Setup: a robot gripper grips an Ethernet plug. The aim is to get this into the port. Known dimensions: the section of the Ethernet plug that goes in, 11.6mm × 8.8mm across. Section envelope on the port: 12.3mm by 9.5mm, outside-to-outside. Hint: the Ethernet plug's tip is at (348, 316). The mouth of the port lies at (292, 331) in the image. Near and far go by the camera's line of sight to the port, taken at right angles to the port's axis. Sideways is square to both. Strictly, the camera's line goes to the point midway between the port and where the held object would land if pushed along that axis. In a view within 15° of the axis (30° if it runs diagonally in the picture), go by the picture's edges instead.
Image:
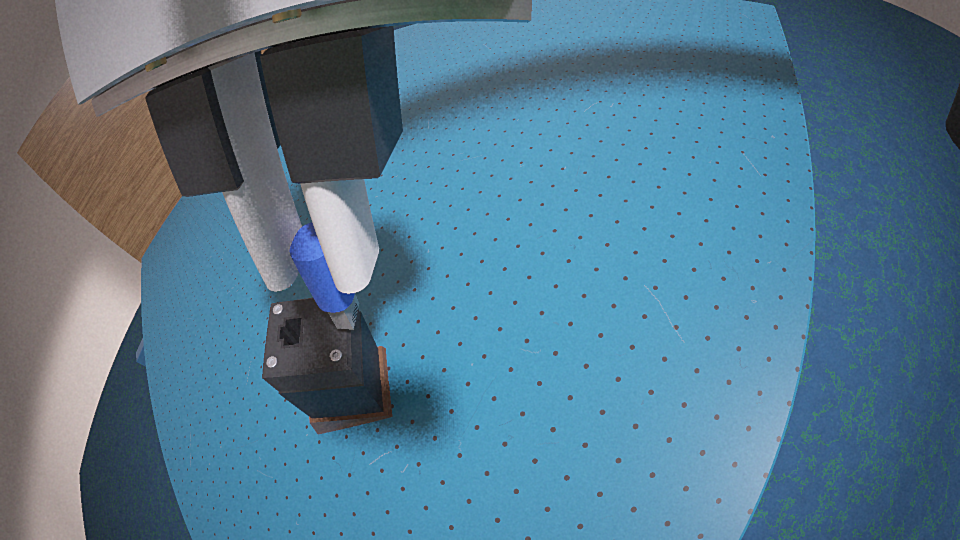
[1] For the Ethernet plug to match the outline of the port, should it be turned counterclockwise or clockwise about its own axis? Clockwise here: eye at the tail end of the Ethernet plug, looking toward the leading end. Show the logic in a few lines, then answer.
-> Across its leading end, its midline runs from (337, 315) to (359, 316)
Matched to the port, that would run from (337, 317) to (359, 314)
So it's rolled about 12° clockwise
So: Counterclockwise

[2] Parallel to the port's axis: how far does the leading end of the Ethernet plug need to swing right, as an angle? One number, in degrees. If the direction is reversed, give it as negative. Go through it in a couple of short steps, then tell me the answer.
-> Leading end at (348, 316)
30 mm back along its center line: (323, 265)
If it were straight, that would be at (323, 265)
The difference has a component of 0.0 px left
At about 3.11 px/mm, that's 0.0 / 3.11 = 0.0 mm
Its tail end leans asin(0.0 / 30) = 0° that way
So: 0

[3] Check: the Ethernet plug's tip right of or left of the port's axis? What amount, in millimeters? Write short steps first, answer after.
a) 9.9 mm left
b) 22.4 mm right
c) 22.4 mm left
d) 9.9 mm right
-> Leading end at (348, 316), port at (292, 331)
Gap along the axis ≈ 6.5 mm
Pushed straight in, it lands at (352, 324)
Its miss has a component of 54.5 px right
Scale that way ≈ 2.43 px/mm
Offset = 54.5 / 2.43 = 22.4 mm
So: b

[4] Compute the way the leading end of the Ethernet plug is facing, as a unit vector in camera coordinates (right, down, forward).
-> [-0.03, 0.63, 0.77]

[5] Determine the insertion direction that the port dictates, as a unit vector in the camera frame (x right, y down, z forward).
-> [-0.03, 0.63, 0.77]
